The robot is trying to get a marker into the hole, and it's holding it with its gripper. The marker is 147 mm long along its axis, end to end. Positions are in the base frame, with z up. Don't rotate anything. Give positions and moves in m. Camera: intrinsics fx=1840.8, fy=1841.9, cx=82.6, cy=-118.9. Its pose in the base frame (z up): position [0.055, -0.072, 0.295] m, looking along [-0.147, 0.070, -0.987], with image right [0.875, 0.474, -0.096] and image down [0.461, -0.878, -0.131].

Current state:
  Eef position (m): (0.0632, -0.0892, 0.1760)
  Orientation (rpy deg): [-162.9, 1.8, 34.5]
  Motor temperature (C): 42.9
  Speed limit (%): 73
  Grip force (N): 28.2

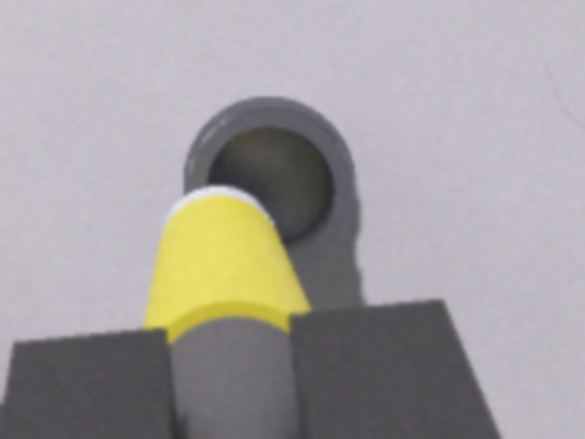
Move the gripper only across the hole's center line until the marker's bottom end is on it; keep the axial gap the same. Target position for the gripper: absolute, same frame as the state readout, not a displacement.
(0.0661, -0.0800, 0.1760)
